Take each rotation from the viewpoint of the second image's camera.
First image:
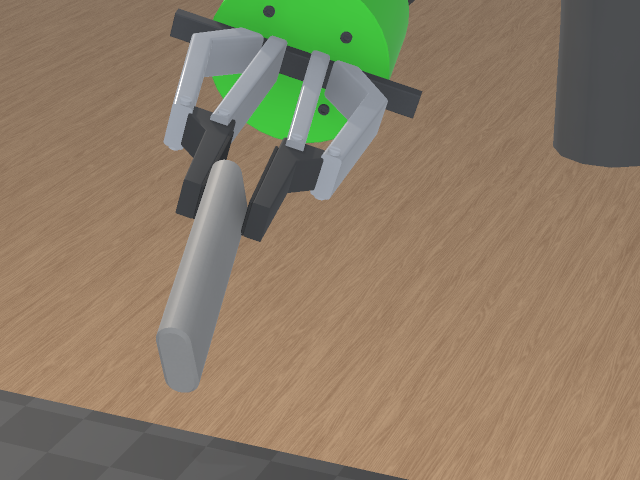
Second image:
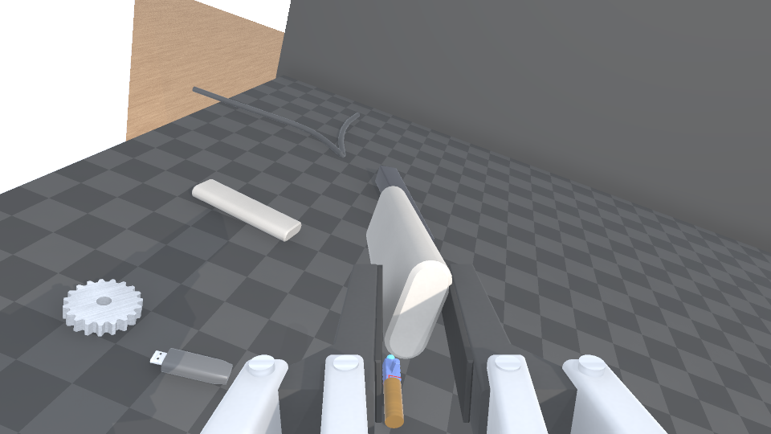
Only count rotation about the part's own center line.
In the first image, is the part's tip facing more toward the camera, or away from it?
Toward
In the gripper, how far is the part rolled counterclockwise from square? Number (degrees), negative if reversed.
-20.2
